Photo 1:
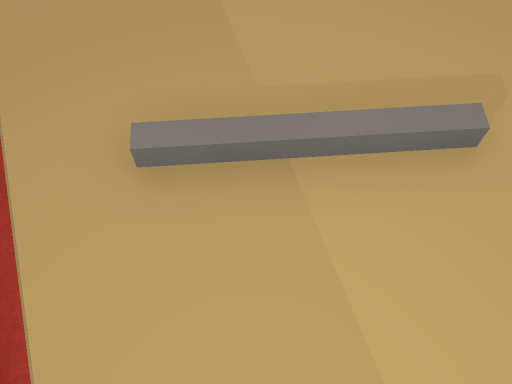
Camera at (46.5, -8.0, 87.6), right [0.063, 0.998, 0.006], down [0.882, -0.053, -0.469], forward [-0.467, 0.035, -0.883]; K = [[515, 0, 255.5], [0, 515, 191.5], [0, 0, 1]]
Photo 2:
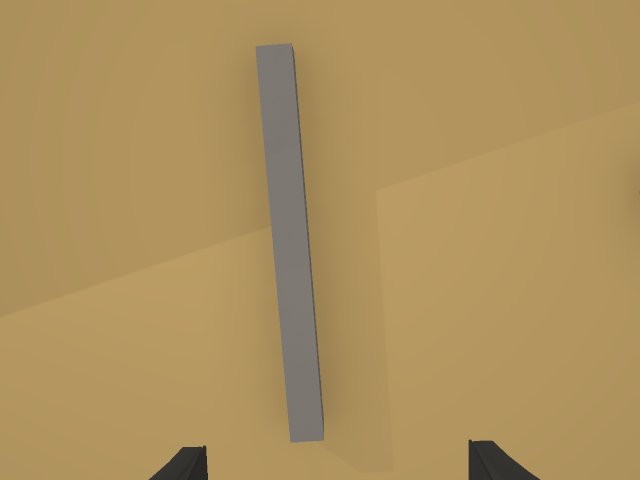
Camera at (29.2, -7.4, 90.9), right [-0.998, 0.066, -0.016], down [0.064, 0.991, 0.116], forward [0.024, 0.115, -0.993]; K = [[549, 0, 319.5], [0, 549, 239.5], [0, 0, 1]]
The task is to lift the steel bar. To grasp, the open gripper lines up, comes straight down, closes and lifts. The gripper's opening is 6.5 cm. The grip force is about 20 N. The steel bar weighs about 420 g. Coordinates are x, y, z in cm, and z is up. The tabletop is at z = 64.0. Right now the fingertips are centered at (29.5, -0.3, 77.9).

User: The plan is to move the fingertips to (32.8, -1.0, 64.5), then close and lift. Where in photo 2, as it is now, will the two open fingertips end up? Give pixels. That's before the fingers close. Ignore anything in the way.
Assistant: (200, 312) and (332, 309)

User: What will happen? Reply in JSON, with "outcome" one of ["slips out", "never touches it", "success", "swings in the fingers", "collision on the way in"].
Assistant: {"outcome": "success"}

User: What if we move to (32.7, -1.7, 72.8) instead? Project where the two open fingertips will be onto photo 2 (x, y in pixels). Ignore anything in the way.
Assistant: (142, 351) and (333, 347)

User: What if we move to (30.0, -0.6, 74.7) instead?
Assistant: (212, 402) and (423, 397)

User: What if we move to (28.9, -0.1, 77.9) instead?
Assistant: (232, 472) and (493, 466)

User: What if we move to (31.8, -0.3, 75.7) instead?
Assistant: (145, 429) and (368, 425)
